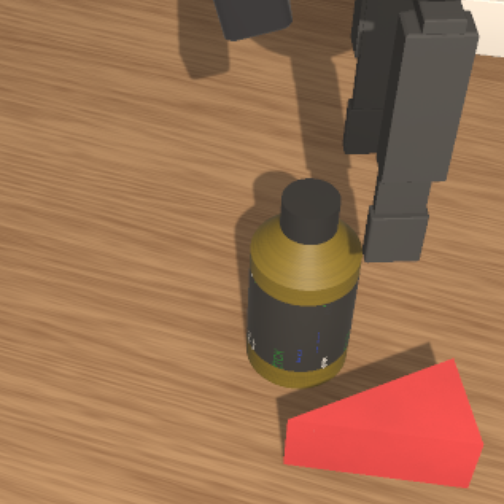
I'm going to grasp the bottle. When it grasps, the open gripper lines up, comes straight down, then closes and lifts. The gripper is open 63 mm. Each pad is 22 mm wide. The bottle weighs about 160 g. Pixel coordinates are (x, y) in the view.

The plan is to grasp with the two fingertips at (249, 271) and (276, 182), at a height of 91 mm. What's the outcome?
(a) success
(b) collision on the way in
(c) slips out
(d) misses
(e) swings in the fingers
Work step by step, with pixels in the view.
Way in: clear.
The fingers overlap it by 22 mm from their tips.
They meet a corner or a slope.
That's too steep for friction to hold.
Answer: c
